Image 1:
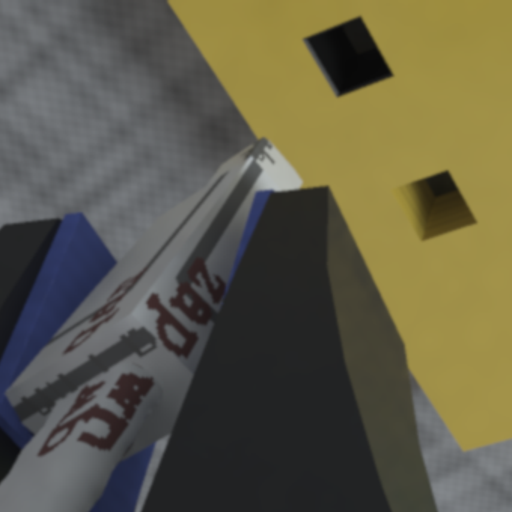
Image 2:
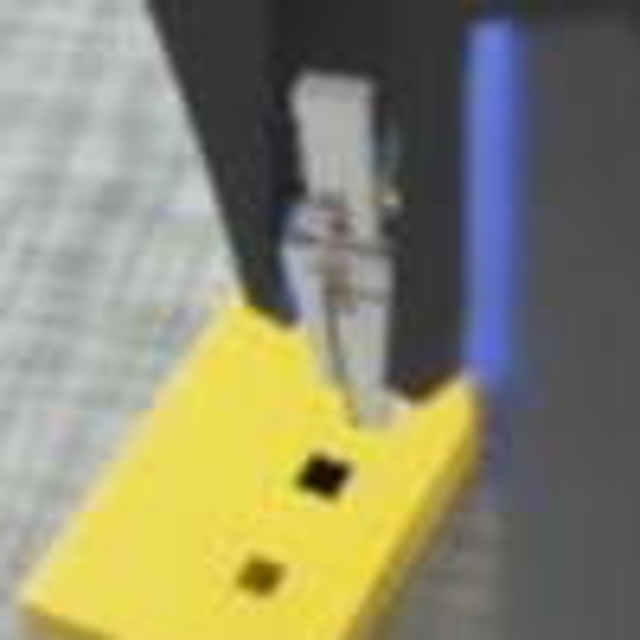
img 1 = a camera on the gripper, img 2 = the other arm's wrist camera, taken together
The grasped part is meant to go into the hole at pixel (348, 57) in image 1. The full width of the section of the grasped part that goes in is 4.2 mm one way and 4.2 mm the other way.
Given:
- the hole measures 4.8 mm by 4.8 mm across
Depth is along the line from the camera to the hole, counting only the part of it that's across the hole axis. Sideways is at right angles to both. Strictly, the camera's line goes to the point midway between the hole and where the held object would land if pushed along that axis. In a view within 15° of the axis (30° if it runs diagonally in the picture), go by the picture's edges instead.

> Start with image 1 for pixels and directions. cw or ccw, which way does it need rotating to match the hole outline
cw

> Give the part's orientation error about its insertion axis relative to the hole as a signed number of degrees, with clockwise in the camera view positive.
-11°

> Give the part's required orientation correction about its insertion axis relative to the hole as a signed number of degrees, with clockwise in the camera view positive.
11°

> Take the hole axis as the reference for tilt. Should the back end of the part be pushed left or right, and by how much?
Right, 3°

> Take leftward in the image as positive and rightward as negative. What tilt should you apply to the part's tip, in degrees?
3°

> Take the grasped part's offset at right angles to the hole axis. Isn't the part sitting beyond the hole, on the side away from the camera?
Yes

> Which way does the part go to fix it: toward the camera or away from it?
Toward the camera, 6 mm.

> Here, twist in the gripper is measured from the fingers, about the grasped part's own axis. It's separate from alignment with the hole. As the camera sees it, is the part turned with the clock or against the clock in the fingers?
against

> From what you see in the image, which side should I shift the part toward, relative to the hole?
The right

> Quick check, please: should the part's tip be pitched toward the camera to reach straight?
Yes

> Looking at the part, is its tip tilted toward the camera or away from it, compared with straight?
away
